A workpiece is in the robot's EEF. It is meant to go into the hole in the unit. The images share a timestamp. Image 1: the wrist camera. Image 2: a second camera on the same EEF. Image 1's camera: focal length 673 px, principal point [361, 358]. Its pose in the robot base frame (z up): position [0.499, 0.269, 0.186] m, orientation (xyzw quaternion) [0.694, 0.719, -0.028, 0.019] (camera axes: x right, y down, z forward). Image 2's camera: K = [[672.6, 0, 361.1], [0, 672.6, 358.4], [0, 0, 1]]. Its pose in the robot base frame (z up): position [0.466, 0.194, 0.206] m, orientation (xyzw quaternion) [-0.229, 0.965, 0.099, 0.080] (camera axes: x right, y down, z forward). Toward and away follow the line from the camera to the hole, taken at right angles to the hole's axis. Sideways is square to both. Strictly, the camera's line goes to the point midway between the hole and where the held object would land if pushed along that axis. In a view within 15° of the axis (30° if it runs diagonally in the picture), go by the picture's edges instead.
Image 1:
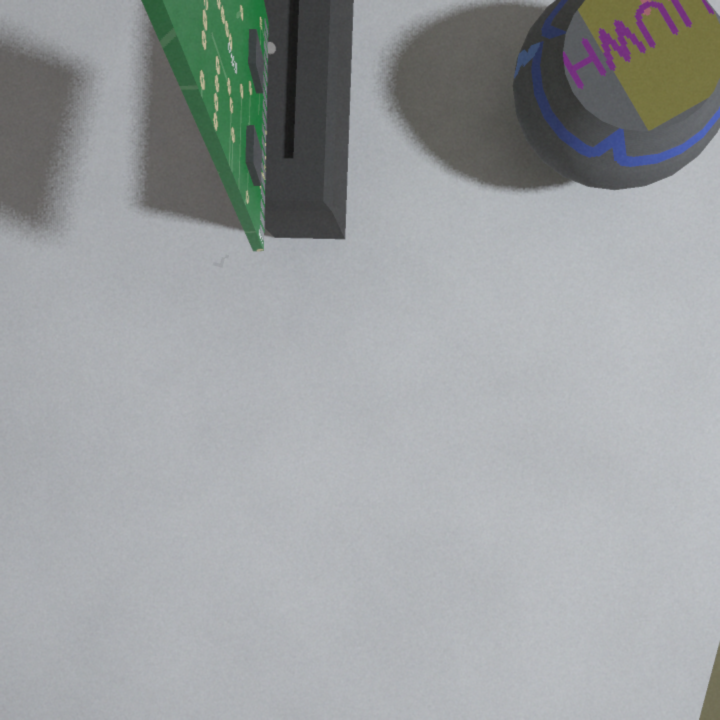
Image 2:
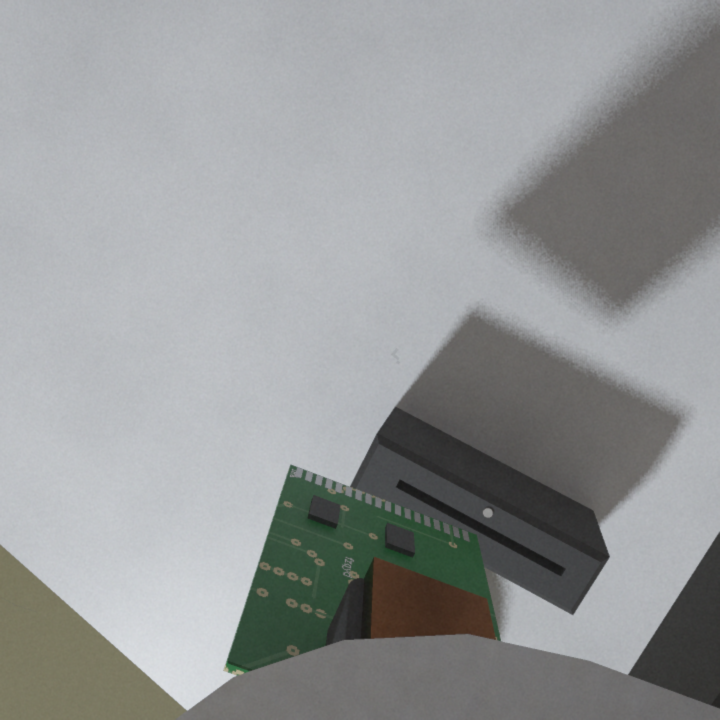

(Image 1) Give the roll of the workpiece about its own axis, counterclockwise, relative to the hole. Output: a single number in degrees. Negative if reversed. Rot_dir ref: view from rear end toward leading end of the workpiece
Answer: 3

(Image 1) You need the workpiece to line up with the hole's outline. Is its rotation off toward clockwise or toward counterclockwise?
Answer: It's off toward counterclockwise.

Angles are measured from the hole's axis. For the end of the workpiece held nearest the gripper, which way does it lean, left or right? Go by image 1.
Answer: right

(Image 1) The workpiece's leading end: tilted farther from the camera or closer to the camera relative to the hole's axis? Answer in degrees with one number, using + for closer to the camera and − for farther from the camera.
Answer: 9

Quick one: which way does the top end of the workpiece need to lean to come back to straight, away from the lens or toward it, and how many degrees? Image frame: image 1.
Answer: Toward the lens, 9°

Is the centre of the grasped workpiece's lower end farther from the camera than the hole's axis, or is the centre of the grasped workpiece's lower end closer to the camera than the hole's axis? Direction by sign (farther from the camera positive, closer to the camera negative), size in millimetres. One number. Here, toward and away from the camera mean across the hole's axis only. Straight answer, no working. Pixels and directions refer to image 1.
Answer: -17.9

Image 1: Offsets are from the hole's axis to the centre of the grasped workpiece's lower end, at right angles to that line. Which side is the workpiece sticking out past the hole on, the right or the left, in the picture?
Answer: left
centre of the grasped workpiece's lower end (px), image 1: [261, 133]
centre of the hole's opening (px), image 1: [291, 48]
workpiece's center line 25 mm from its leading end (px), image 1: [228, 18]
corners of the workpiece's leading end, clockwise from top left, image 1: [258, 24], [268, 24], [264, 251], [253, 251]
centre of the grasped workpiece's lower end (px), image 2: [383, 502]
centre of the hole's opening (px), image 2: [479, 527]
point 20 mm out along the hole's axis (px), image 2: [476, 570]
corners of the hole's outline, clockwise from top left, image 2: [399, 479], [566, 568], [561, 576], [395, 487]
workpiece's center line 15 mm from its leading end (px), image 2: [382, 546]
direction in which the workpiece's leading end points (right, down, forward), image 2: [0.04, -0.29, 0.96]
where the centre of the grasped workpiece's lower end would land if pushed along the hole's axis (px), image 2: [395, 476]
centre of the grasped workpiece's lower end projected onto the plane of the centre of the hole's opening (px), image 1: [280, 164]

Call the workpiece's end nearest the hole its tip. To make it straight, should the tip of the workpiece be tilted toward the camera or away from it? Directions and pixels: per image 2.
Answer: The tip should be tilted 6° away from the camera.
